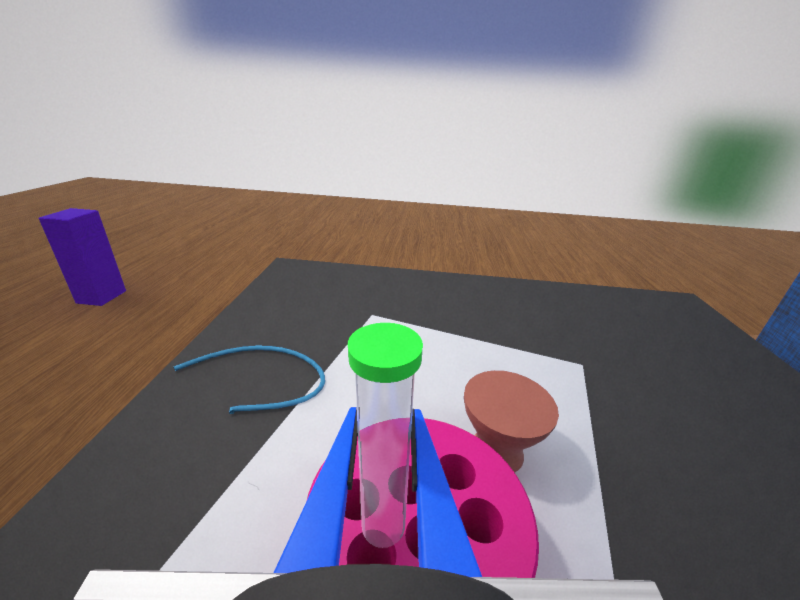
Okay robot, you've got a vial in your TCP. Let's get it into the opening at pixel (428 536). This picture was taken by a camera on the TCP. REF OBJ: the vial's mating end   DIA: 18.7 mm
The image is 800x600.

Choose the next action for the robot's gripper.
Move the vial 20.4 mm to the right and 6.5 mm further from the camera. Then push it straight in.
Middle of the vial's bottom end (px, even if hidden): (383, 525)
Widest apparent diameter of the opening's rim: 51 px
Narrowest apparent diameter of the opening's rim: 46 px
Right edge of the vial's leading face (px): (402, 528)
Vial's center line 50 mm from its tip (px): (384, 447)
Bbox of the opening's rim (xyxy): [405, 513, 452, 562]
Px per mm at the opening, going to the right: 2.2
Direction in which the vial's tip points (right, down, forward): [-0.03, 0.87, 0.49]
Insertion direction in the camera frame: [-0.05, 0.87, 0.49]
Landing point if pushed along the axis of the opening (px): (382, 543)
